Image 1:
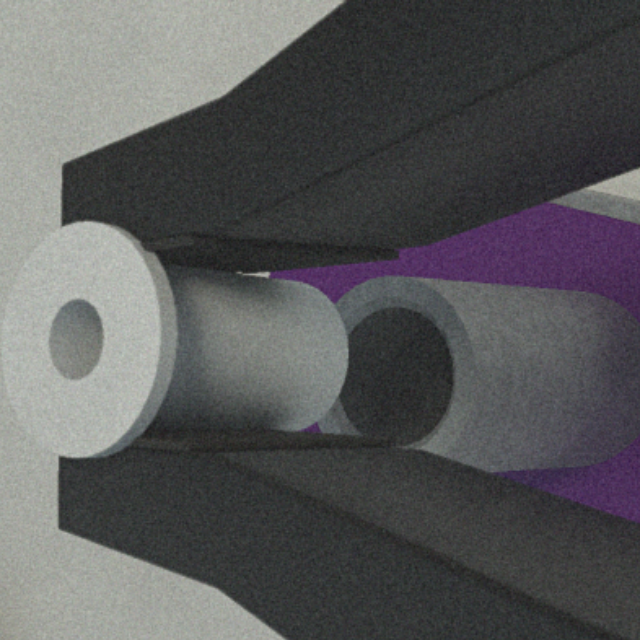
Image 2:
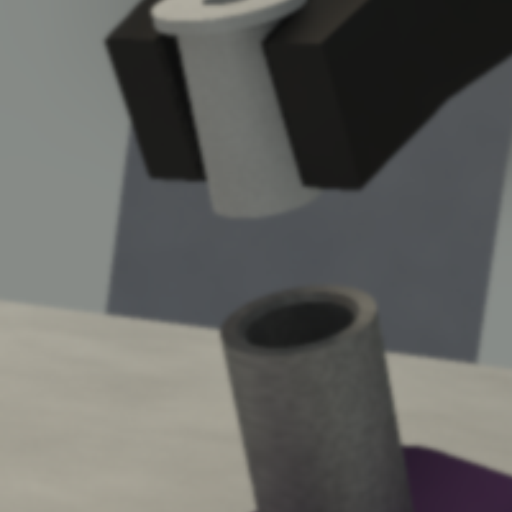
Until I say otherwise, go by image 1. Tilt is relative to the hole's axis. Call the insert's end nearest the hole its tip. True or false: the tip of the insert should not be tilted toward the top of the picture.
False

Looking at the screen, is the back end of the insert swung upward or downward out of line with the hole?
upward

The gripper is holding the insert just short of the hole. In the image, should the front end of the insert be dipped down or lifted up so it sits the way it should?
up

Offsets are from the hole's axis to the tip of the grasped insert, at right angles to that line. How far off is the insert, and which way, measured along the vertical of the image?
2 mm toward the top

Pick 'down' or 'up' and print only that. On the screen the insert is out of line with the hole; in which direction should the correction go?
down

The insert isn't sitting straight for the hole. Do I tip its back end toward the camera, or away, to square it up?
Away

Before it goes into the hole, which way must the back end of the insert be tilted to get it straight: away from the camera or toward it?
The back end must be tilted 2° away from the camera.

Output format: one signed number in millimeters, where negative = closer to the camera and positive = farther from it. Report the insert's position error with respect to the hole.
-1
